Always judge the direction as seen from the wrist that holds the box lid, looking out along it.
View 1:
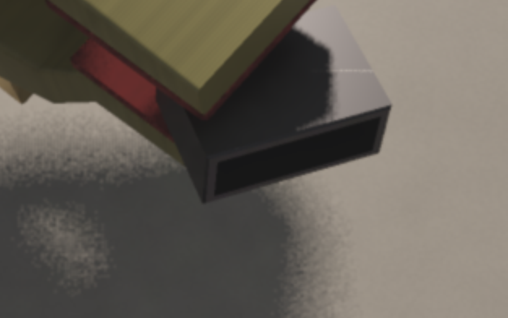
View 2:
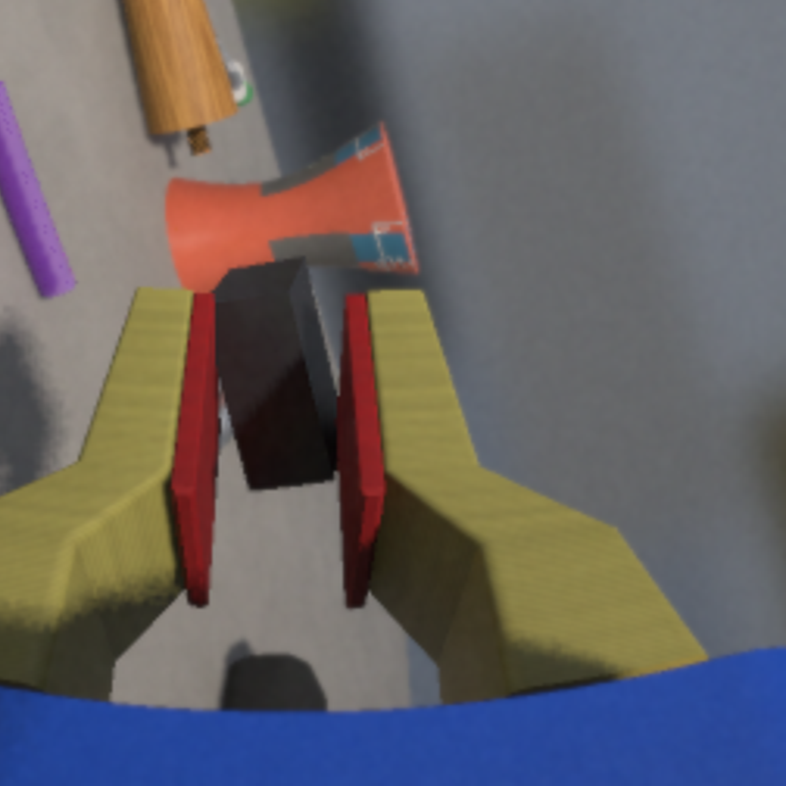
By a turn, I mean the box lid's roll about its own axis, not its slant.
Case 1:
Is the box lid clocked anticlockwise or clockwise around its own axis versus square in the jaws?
Anticlockwise
